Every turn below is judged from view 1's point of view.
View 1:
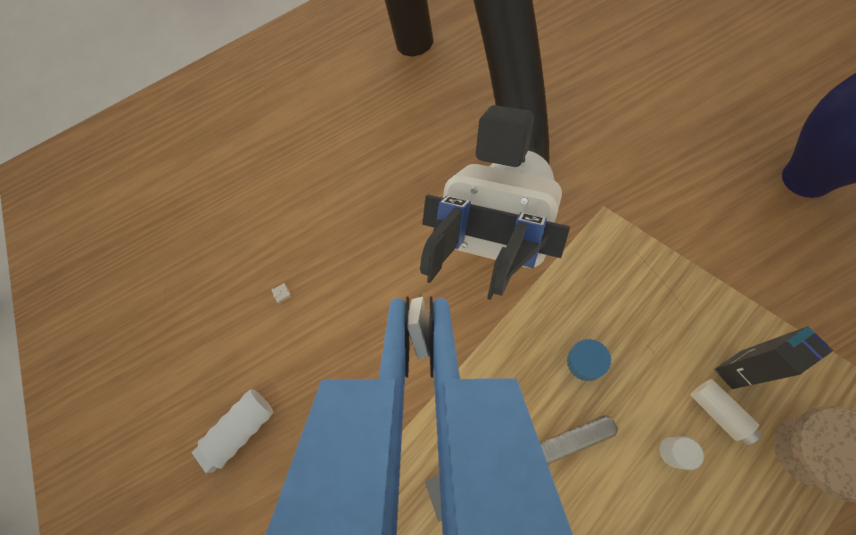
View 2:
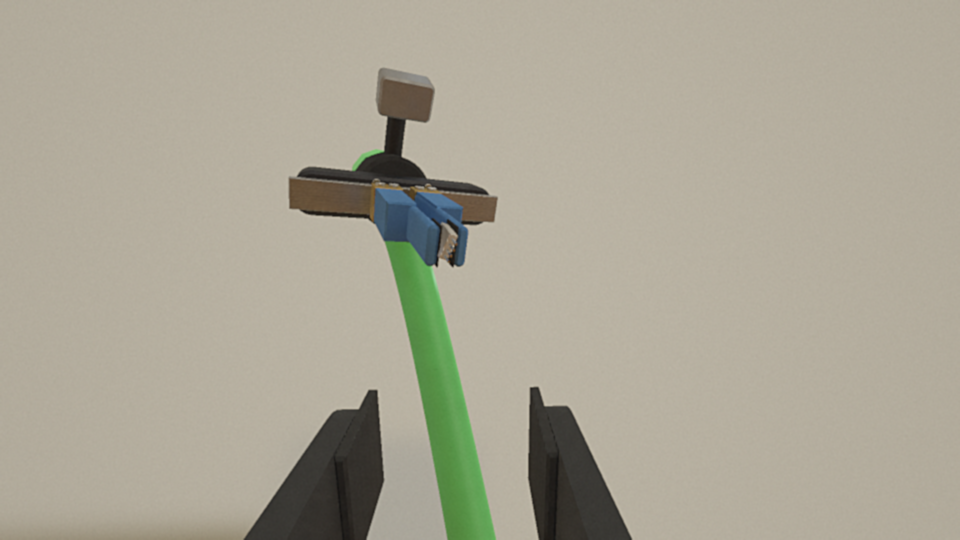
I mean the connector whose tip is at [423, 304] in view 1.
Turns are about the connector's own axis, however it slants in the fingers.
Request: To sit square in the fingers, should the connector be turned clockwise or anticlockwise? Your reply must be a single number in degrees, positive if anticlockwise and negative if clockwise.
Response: -16
